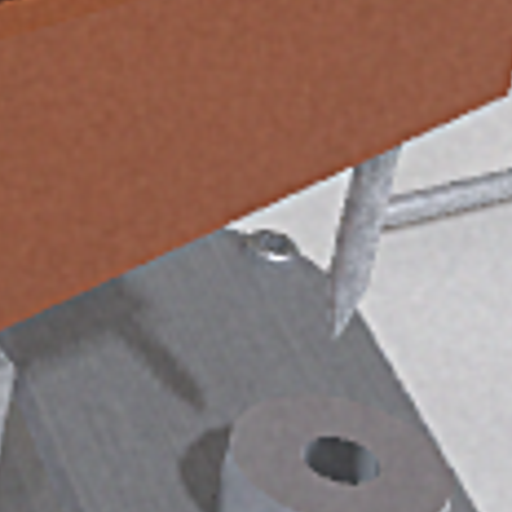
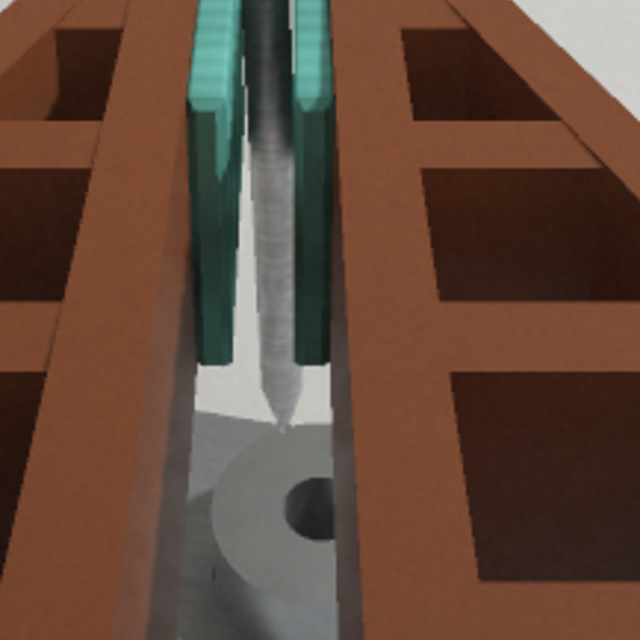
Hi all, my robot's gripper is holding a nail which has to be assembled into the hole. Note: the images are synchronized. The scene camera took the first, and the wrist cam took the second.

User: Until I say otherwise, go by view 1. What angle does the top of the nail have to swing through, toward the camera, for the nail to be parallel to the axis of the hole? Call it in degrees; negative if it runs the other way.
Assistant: 1

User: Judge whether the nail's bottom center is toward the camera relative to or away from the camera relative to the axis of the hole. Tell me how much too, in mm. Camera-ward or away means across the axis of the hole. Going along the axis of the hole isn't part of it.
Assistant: away, 1.2 mm

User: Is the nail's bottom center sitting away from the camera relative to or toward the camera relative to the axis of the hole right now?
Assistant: away

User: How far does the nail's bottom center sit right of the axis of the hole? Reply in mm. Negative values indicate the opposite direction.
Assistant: -2.5

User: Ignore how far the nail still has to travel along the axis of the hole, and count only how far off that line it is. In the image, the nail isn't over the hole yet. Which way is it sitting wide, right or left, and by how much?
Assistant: Left, 2.5 mm
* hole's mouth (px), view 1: [341, 460]
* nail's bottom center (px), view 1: [334, 337]
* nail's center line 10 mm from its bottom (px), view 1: [365, 206]
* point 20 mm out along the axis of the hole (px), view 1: [408, 206]
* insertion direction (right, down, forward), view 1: [-0.13, 0.87, 0.47]
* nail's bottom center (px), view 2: [284, 431]
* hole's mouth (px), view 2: [321, 508]
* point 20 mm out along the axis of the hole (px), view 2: [324, 279]
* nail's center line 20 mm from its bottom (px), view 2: [273, 181]
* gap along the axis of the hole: 8.4 mm
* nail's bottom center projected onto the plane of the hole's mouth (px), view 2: [284, 522]
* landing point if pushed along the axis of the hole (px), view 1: [307, 440]

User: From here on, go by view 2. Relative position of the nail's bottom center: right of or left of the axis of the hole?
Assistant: left

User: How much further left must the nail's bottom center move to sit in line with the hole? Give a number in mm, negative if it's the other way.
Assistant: -2.5
